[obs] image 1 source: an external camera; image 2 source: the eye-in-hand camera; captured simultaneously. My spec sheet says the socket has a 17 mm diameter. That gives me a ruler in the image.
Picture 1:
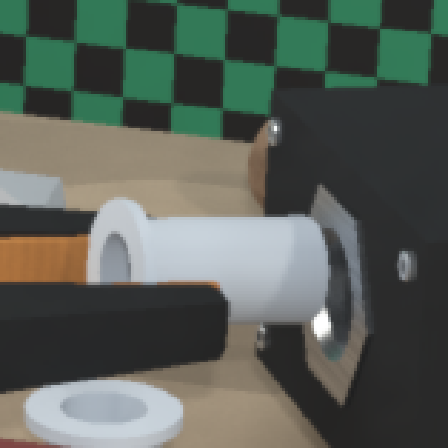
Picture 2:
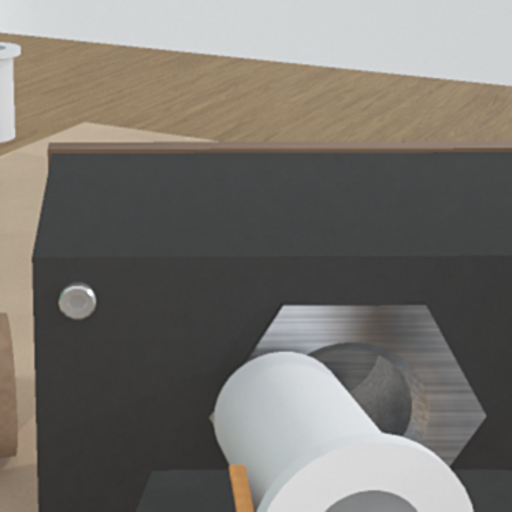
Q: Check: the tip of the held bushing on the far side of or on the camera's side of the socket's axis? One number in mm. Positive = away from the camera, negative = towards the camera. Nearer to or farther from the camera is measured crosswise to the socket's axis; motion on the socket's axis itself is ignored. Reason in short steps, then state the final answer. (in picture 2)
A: Picture 2: tip at (279,415), socket at (348,416)
Picture 1: tip at (305,269), socket at (330,294)
Let g be the gap along the axis, d the offset away from picture 2's camera, and s the offset to the right in picture 2
s ≈ -8.0 mm
In picture 2 it looks -3.0 mm out along the axis: 0.5 g + 0.86 d + 0.04 s = -3.0
In picture 1 it looks 3.8 mm out along the axis: 0.95 g + 0.01 d - 0.31 s = 3.8
Solving: g = 1.4 mm, d = -3.9 mm
Answer: -3.9
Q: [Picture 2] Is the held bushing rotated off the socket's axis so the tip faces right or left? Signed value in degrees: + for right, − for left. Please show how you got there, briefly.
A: Tip at (279,415)
20 mm back along its center line: (328,490)
If it were straight, that would be at (304,504)
The difference has a component of 27.7 px right
At about 9.29 px/mm, that's 27.7 / 9.29 = 3.0 mm
Its back end leans asin(3.0 / 20) = 9° that way, so its tip points left
Answer: -9
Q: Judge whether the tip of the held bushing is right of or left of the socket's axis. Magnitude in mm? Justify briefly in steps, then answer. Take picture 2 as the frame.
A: Tip at (279,415), socket at (348,416)
Gap along the axis ≈ 1.4 mm
Pushed straight in, it lands at (278,409)
Its miss has a component of 64.1 px left
Scale that way ≈ 8.0 px/mm
Offset = 64.1 / 8.0 = 8.0 mm
Answer: left, 8.0 mm
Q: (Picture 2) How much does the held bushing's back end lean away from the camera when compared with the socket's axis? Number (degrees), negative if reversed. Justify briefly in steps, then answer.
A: Tip at (279,415)
20 mm back along its center line: (328,490)
If it were straight, that would be at (304,504)
The difference has a component of 5.1 px towards the camera
At about 8.11 px/mm, that's 5.1 / 8.11 = 0.6 mm
Its back end leans asin(0.6 / 20) = 2° that way, so its tip points away from the camera
Answer: -2
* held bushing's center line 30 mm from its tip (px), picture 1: (127,273)
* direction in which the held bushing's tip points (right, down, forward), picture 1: [0.89, 0.02, 0.46]
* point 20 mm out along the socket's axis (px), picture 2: (382,505)
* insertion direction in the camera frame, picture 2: [-0.01, -0.29, 0.96]
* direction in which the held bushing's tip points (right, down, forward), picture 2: [-0.14, -0.21, 0.97]
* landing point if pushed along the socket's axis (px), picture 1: (313,269)
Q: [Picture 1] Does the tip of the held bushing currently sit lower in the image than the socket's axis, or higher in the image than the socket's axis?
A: higher
